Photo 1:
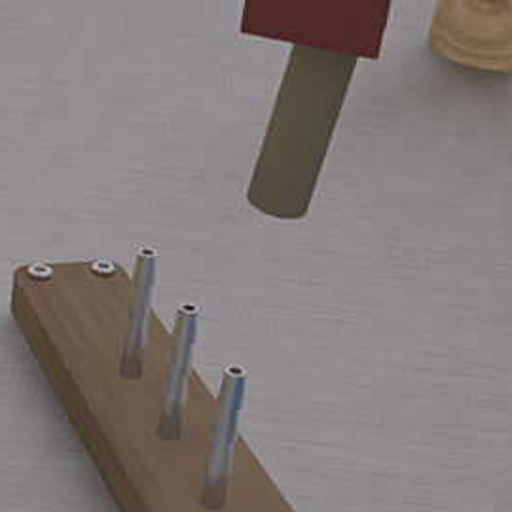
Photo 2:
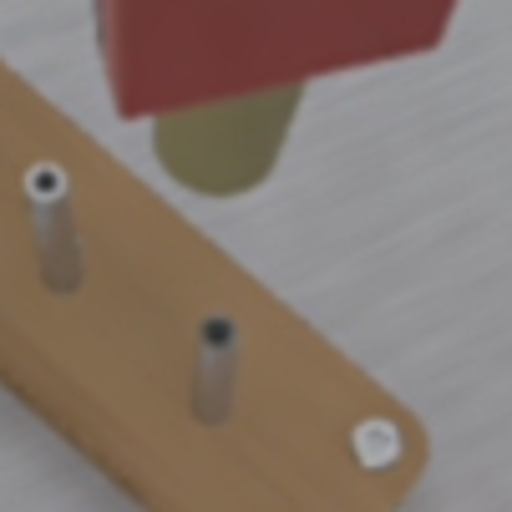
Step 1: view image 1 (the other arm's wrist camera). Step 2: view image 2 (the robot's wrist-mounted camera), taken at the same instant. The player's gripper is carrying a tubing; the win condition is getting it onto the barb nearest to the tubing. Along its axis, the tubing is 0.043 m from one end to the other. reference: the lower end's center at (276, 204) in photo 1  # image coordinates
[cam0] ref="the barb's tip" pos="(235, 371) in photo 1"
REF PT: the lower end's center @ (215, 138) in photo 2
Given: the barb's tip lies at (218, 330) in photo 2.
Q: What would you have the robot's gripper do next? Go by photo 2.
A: Swing the tubing's upper end 6.1 degrees left and 3.0 degrees to the near side, pivoting on its lower end. Shift the tubing 0.0013 m right and 0.0072 m to the near side. Then slide it straight on.

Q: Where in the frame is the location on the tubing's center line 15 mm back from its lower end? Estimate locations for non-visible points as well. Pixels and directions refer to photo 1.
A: (302, 121)

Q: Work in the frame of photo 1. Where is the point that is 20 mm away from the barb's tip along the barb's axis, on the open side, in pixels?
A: (254, 265)

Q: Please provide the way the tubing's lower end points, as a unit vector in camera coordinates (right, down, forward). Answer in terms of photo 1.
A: [-0.26, 0.86, 0.45]

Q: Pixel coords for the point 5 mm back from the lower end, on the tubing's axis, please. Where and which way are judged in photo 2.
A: (224, 110)

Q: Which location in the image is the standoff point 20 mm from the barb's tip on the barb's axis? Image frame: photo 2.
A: (223, 259)

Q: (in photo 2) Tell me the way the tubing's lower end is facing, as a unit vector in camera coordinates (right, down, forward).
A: [-0.20, 0.32, 0.93]

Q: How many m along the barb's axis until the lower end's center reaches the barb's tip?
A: 0.0279 m

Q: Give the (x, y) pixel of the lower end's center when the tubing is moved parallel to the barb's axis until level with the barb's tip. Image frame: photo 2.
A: (209, 255)

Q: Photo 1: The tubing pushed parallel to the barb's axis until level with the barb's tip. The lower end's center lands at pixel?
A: (249, 351)
